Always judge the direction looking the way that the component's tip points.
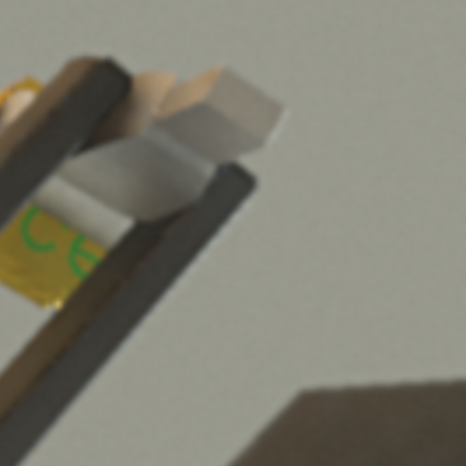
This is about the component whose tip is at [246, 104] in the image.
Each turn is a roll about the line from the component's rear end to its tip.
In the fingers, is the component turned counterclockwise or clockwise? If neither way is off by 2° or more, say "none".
clockwise
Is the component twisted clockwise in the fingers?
yes
